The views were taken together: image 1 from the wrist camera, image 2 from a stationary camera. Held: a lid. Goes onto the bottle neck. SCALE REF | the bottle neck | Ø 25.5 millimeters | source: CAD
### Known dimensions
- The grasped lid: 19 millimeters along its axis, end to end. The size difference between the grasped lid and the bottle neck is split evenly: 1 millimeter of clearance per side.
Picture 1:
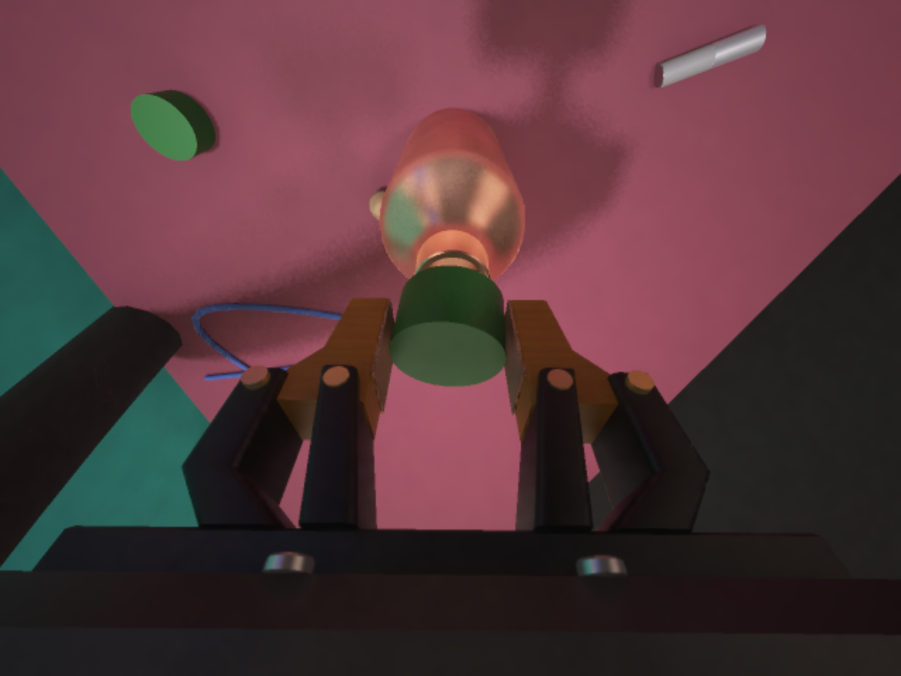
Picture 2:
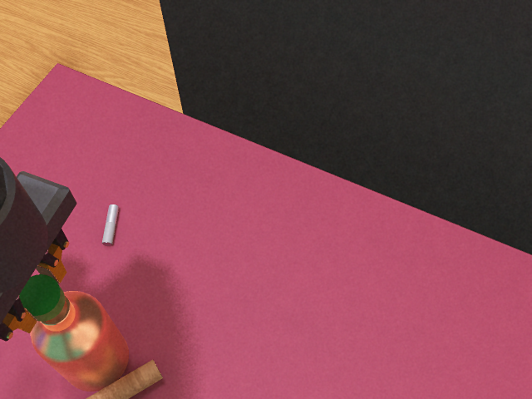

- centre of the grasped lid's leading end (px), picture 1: (452, 304)
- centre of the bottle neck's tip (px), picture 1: (452, 286)
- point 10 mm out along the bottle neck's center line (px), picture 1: (452, 304)
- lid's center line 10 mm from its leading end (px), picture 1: (449, 331)
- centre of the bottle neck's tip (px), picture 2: (53, 309)
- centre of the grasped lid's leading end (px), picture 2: (44, 301)
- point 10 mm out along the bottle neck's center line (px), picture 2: (49, 304)
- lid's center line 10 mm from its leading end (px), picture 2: (41, 297)
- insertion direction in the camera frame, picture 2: [0.02, 0.51, 0.86]
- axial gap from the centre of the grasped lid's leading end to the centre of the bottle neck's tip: 13.7 mm
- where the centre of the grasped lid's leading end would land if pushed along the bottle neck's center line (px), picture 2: (49, 307)
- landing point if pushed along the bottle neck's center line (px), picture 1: (452, 278)
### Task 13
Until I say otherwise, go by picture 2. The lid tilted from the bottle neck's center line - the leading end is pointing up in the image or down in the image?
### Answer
up
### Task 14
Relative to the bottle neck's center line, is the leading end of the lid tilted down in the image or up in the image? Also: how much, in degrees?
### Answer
7.2° up
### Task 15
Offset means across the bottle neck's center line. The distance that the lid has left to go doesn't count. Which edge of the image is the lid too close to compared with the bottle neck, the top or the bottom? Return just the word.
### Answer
top
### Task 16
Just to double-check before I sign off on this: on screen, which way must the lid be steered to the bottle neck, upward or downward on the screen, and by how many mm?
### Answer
Downward, 1.0 mm
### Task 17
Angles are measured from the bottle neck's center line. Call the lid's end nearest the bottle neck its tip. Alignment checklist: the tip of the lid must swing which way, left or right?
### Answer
right
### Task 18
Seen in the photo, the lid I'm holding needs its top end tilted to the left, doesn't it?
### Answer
Yes
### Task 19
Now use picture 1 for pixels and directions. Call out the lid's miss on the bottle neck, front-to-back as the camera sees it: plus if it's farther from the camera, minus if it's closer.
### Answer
-2.9 mm
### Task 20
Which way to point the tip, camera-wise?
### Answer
Away from the camera.
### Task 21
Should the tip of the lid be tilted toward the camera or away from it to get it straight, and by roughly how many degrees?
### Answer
Away from the camera, 9.5°
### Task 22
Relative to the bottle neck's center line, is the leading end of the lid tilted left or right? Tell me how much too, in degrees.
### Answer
4.0° right
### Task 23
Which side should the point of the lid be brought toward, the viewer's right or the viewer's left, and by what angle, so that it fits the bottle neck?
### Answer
The viewer's left, 4.0°
